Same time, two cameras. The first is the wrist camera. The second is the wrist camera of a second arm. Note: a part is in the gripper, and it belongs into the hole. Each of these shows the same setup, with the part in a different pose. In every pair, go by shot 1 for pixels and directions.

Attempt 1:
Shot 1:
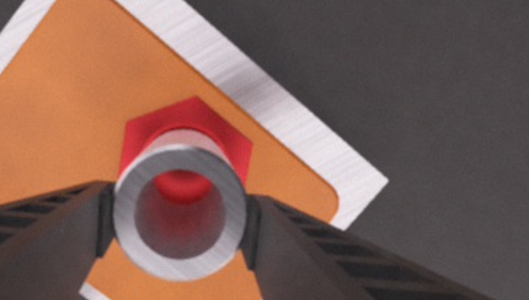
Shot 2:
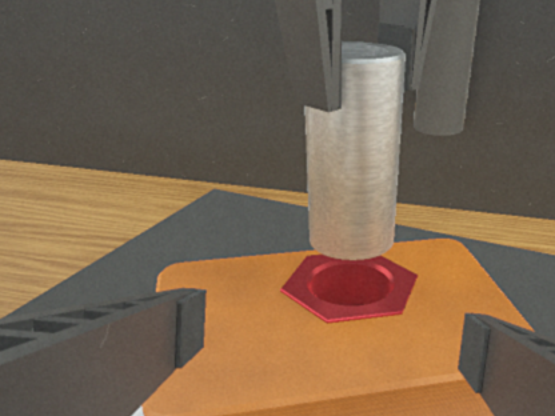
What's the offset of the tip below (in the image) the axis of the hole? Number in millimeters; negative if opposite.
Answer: 0.1
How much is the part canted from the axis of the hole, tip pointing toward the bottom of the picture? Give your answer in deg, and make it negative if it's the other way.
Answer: 0.0
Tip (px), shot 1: (183, 175)
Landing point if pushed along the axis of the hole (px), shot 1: (184, 169)

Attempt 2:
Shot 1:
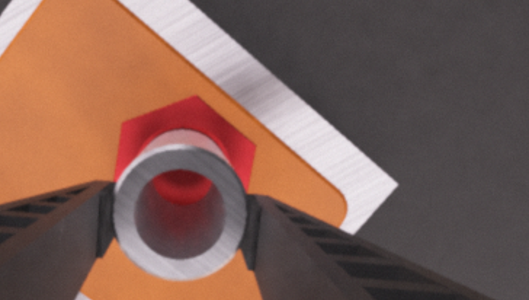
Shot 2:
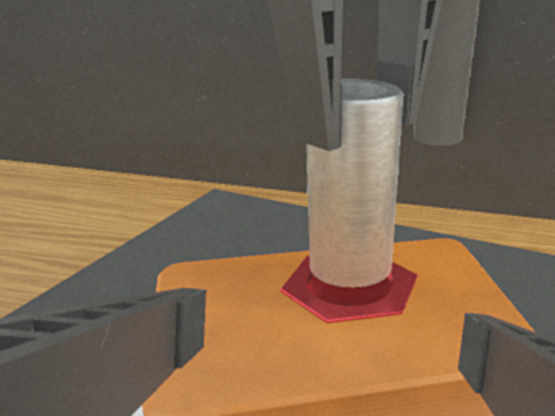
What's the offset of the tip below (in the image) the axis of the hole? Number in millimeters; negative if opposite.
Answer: 0.1
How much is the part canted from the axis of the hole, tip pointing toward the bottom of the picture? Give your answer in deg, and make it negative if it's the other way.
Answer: 0.0
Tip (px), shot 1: (182, 175)
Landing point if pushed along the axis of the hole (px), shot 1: (182, 173)
